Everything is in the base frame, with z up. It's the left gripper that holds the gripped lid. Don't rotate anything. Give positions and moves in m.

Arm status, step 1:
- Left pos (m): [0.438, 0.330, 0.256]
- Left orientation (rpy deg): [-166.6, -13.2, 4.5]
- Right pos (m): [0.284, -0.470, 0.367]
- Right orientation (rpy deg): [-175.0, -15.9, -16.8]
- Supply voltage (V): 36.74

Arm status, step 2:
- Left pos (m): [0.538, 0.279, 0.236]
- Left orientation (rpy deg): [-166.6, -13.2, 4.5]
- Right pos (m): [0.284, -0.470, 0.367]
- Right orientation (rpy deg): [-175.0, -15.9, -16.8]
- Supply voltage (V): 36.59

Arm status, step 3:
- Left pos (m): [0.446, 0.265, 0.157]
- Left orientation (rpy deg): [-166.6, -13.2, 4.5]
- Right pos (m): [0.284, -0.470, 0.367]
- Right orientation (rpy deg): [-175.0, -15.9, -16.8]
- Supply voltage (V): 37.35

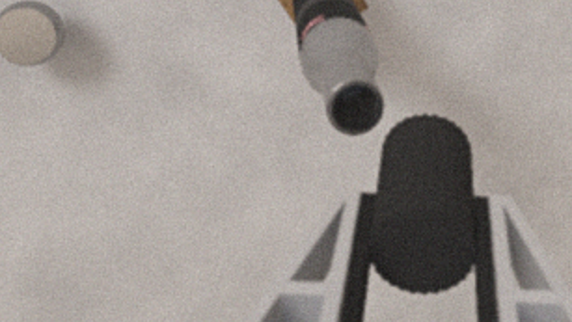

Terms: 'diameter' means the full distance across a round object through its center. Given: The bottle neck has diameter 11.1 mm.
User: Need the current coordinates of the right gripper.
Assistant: [0.284, -0.470, 0.367]

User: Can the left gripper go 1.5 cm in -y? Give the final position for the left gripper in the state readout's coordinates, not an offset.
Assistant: [0.446, 0.250, 0.157]

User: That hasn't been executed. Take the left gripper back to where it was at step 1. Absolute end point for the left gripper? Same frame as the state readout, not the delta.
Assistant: [0.438, 0.330, 0.256]
